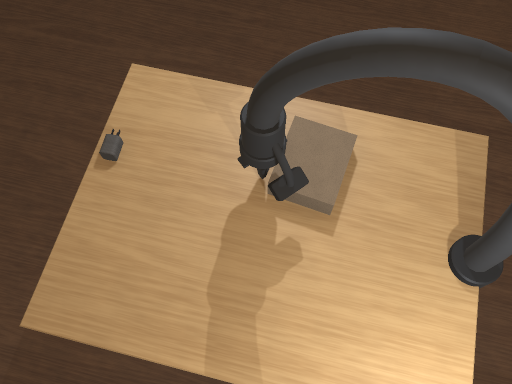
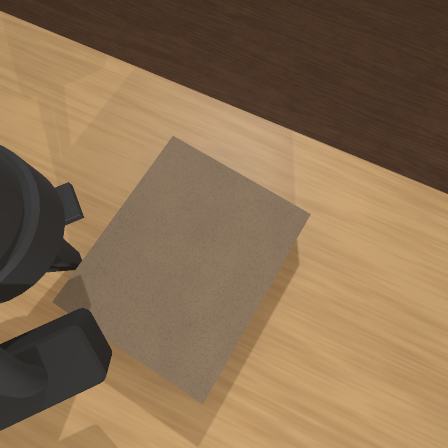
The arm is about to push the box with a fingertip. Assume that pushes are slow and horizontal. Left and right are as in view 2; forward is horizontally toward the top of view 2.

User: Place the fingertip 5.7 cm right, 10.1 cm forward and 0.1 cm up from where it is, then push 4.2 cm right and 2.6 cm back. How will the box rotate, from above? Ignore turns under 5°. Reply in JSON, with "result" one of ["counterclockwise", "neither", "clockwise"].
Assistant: {"result": "clockwise"}
